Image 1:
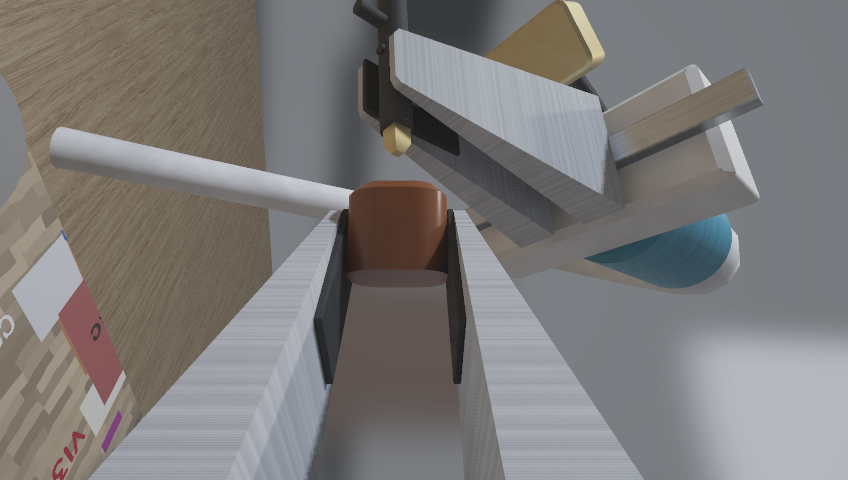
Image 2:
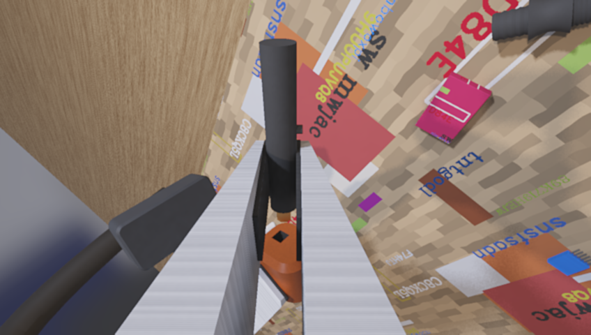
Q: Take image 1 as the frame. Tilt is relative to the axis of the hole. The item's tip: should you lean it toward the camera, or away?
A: away
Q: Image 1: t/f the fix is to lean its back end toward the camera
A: true
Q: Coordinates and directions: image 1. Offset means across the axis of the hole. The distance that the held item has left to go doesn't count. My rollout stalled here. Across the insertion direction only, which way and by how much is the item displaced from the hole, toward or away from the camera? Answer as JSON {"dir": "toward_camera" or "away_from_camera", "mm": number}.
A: {"dir": "away_from_camera", "mm": 5.1}
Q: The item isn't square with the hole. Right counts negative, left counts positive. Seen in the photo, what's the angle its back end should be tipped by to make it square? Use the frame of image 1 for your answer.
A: -2°
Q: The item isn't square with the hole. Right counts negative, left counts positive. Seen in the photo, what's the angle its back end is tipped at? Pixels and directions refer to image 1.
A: 2°
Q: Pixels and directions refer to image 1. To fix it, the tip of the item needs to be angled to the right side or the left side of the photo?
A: It needs to be angled to the left side.
